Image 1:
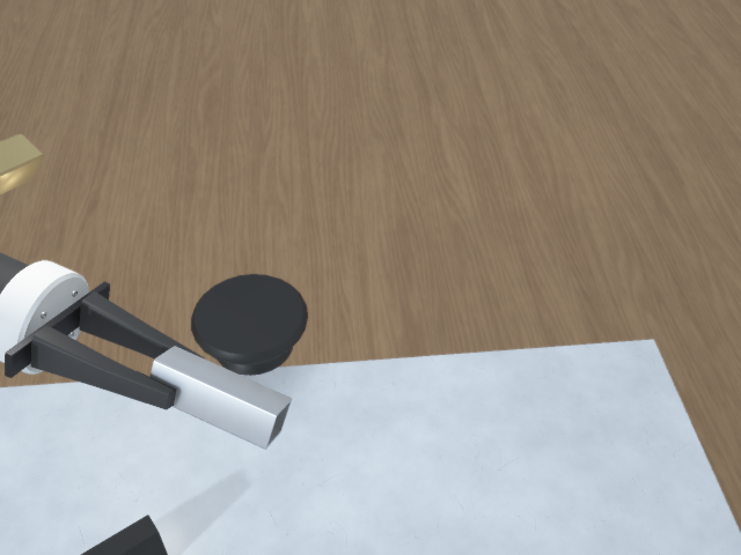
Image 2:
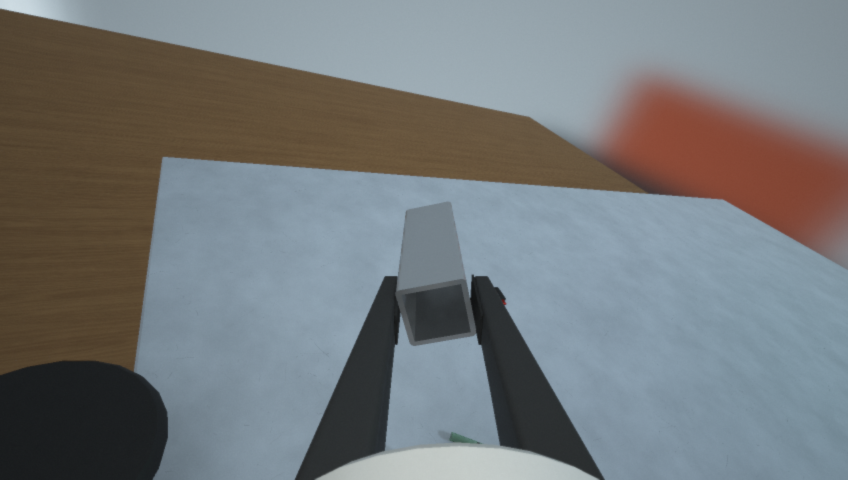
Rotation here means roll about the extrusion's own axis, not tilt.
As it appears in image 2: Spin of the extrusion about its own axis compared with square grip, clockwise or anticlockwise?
anticlockwise
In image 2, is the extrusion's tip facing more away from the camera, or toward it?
away
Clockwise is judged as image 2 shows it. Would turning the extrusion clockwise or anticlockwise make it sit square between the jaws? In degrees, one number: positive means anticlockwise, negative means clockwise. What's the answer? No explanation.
-12
